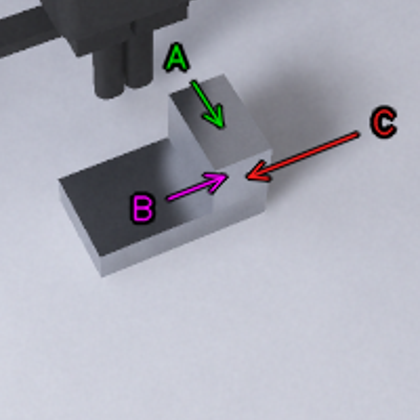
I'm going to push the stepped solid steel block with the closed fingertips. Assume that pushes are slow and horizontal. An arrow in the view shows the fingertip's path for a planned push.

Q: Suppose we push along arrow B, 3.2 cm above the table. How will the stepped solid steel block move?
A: It slides, and turns counterclockwise by about 25° (seen from above).
